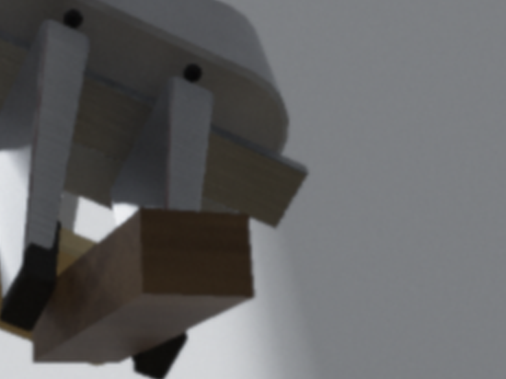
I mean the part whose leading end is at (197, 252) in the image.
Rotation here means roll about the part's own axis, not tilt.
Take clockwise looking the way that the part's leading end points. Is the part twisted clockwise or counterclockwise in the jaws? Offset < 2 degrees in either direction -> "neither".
Clockwise
